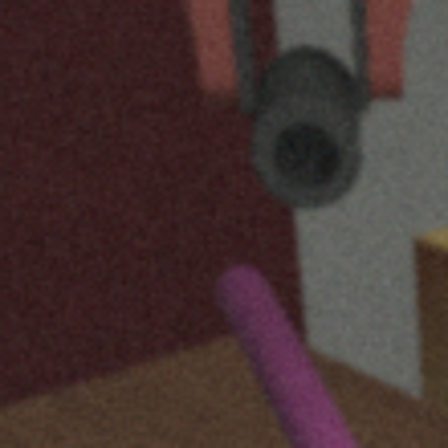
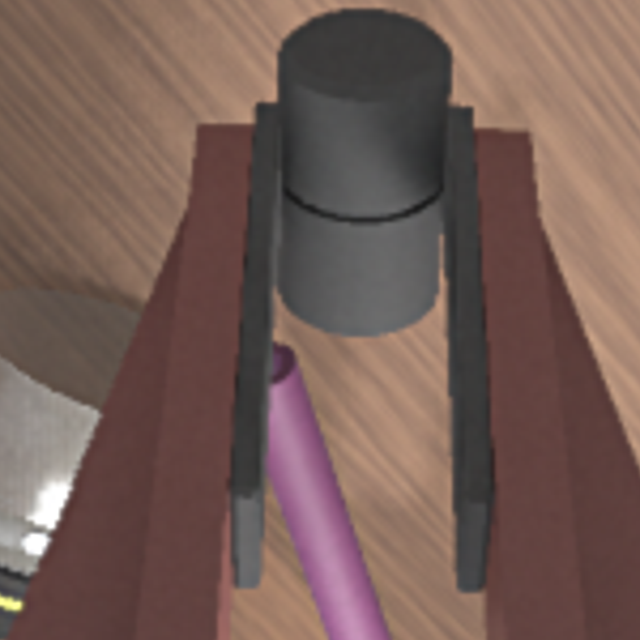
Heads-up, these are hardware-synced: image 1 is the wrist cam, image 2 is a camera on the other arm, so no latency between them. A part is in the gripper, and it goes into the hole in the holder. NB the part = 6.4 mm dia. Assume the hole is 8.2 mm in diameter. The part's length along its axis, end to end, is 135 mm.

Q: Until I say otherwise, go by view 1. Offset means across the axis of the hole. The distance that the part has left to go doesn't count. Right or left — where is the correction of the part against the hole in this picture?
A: Right
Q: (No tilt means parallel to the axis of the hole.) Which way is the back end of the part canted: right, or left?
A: It's canted right.
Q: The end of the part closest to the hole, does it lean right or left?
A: It leans left.
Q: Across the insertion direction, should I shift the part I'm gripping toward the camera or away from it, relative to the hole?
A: I should shift it toward the camera.
